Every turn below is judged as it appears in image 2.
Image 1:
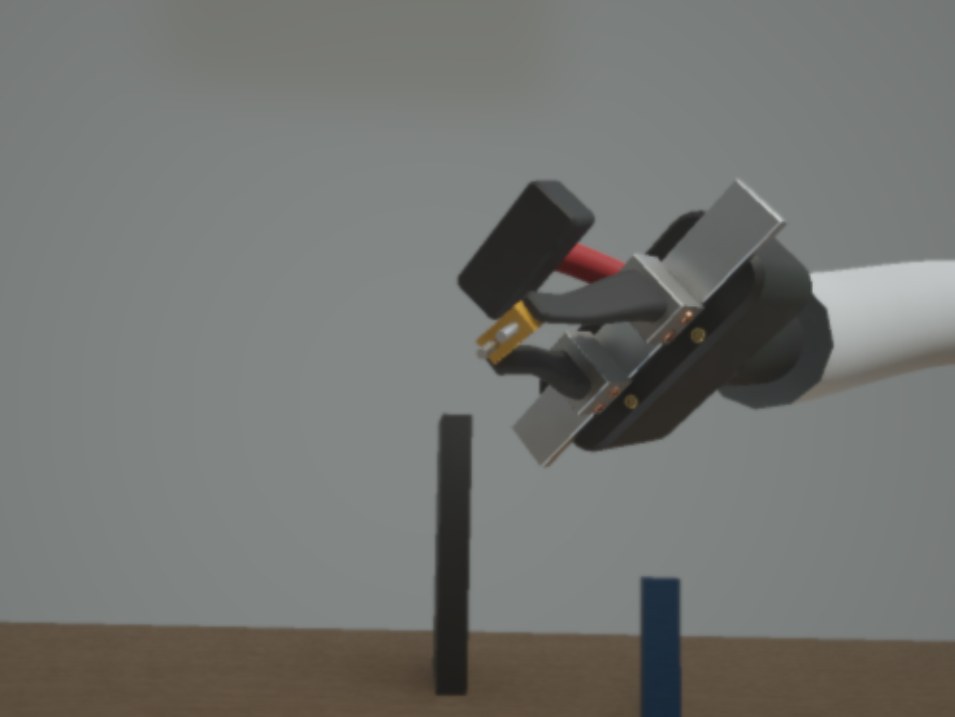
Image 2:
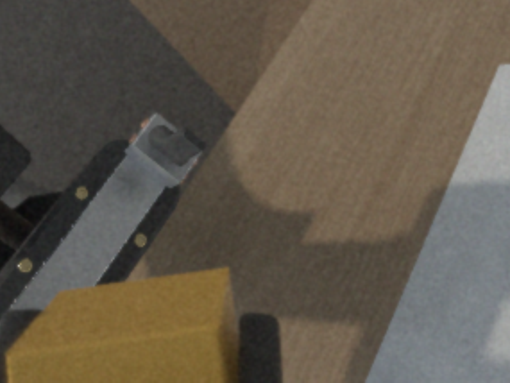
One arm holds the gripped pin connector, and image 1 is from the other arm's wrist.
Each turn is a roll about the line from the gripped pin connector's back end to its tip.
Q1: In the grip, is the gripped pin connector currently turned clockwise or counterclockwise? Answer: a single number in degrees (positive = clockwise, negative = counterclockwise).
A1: -9
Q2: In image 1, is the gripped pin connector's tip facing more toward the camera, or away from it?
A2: toward
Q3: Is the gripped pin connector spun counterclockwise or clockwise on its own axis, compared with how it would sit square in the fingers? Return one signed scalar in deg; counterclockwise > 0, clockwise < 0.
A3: +9
